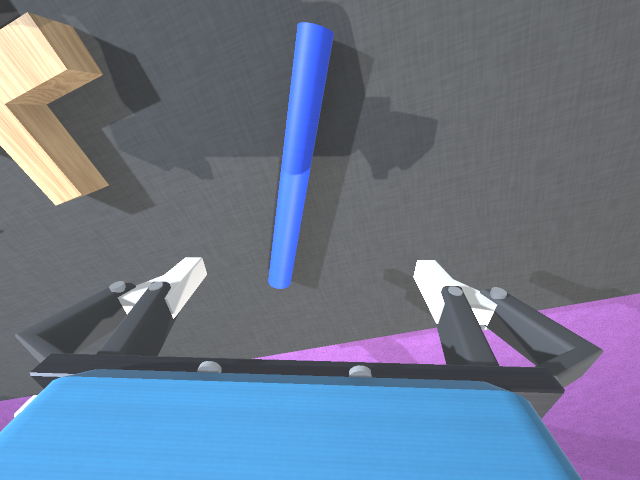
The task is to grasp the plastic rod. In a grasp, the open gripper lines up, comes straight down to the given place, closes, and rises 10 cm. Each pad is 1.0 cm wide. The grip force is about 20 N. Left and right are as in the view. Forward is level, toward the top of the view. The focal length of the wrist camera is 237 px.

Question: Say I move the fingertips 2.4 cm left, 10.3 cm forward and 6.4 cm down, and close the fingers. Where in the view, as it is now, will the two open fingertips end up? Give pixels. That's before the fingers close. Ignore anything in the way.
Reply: (168, 25) and (365, 19)

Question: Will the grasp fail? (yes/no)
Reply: yes
